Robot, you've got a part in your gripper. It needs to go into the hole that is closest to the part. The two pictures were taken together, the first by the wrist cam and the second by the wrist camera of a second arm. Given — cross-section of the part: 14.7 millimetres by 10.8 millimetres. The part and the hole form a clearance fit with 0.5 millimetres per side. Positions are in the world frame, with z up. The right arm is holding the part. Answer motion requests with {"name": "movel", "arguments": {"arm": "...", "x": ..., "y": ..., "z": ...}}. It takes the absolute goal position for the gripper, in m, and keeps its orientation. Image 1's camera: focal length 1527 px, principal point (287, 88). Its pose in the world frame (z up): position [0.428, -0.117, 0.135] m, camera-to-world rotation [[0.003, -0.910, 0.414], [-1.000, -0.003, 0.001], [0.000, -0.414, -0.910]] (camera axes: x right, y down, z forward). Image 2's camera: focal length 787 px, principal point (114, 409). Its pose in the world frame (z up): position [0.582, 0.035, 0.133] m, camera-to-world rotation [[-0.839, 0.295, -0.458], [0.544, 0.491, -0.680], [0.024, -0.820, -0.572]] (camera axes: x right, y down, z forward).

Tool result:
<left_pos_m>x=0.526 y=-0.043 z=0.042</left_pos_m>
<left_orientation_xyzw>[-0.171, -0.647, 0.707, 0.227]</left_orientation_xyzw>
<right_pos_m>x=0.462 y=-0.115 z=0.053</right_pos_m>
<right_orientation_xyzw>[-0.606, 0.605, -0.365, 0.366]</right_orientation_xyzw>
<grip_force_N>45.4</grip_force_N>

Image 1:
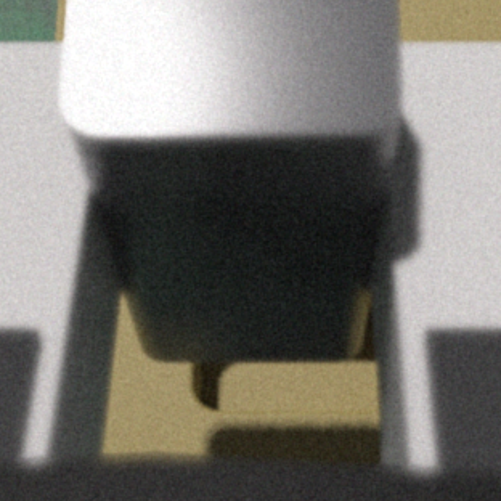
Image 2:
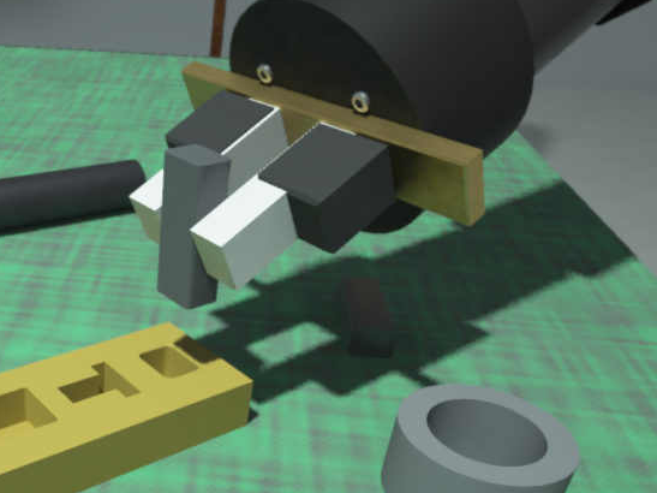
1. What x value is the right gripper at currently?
0.462

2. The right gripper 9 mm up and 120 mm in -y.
{"name": "movel", "arguments": {"arm": "right", "x": 0.462, "y": -0.235, "z": 0.062}}
